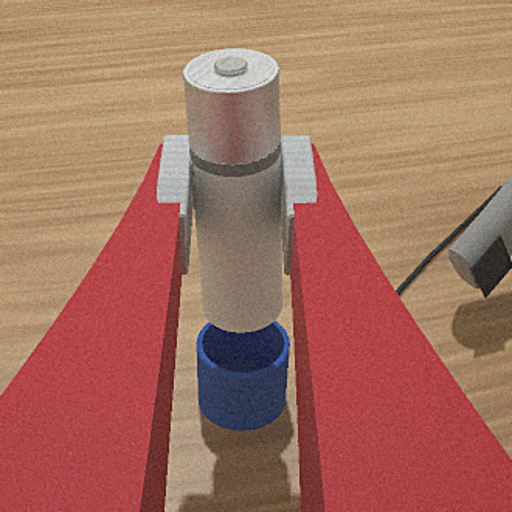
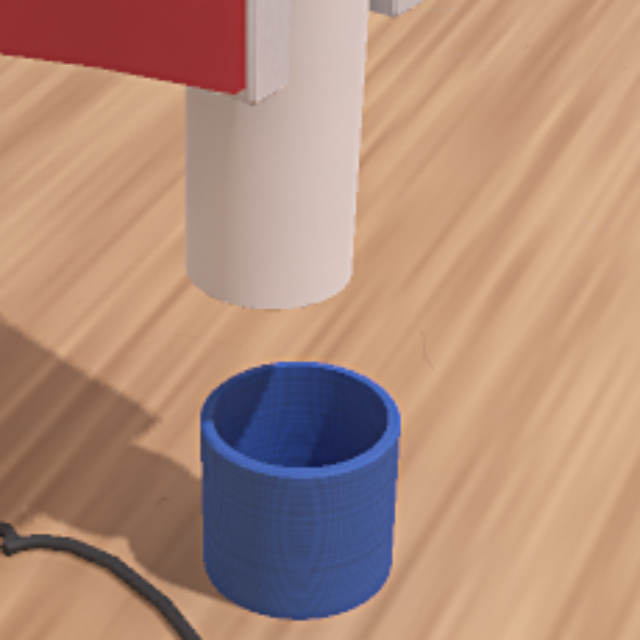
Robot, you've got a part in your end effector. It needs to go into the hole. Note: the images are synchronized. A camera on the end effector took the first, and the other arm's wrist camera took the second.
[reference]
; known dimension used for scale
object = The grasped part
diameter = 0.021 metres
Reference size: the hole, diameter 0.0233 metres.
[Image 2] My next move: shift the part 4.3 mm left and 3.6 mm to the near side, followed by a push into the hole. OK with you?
Not yet. That move goes the wrong way. Swing the part's rear end 2° to the near side, pivoting on its lower end. Move the part 4.3 mm right and 3.6 mm to the near side. Then slide it straight in.
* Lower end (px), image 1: [242, 305]
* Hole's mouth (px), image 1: [243, 342]
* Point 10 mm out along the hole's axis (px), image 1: [243, 317]
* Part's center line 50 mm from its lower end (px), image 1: [235, 146]
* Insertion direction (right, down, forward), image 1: [0.02, 0.89, 0.46]
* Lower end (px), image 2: [268, 270]
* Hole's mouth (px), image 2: [300, 415]
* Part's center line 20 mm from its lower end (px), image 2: [273, 119]
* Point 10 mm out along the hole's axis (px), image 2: [301, 350]
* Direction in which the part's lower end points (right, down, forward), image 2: [-0.04, 0.76, 0.64]
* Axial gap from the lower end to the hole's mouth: 19.6 mm
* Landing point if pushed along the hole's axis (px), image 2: [267, 399]
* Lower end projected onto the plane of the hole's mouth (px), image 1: [241, 356]
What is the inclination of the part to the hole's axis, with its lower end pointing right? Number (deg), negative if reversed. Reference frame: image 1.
3
